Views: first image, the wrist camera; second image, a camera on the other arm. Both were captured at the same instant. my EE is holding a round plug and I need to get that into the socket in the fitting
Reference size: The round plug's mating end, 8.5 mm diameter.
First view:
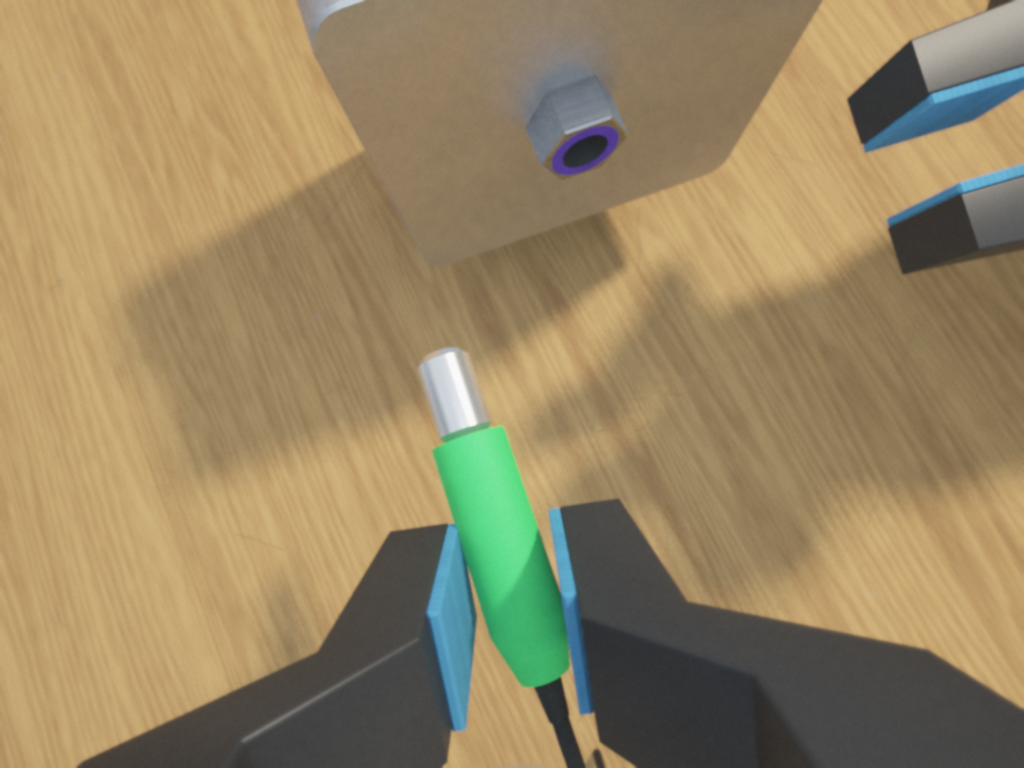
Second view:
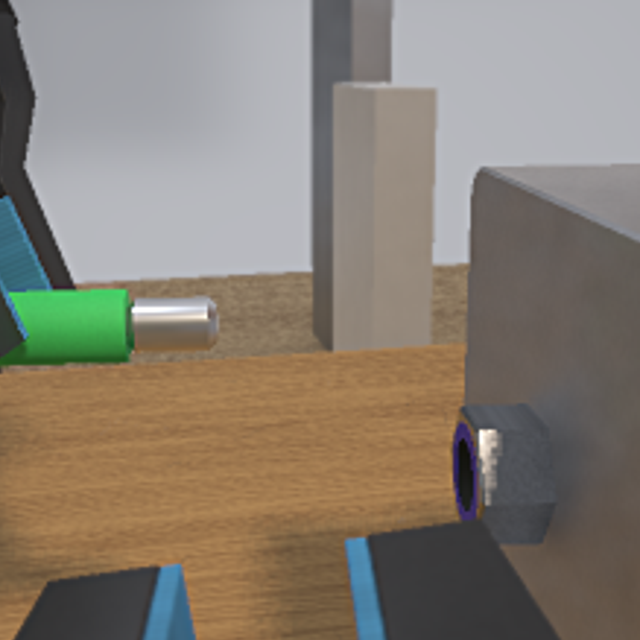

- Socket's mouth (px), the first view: (584, 151)
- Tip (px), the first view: (440, 355)
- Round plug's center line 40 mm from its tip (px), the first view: (523, 609)
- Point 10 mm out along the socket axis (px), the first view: (603, 197)
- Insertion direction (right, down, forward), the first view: [-0.32, -0.93, 0.18]
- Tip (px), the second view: (217, 323)
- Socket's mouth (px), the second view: (464, 474)
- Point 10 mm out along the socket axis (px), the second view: (386, 477)
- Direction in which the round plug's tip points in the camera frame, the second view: [1.00, -0.02, 0.05]
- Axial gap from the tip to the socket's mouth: 3.13 cm
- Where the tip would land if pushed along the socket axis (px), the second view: (413, 319)
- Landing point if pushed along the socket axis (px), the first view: (384, 184)
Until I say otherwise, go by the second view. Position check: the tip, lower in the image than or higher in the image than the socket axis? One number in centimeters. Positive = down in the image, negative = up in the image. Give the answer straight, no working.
-2.21
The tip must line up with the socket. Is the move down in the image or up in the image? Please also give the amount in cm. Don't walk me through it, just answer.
Down, 2.21 cm
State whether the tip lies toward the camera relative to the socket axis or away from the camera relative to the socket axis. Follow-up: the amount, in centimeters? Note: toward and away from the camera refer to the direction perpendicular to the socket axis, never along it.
Away, 3.12 cm
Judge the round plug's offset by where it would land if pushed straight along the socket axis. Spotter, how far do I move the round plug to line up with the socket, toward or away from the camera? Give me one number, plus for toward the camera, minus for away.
+31.2 mm
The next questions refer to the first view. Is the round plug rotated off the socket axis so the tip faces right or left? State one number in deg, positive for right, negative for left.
0
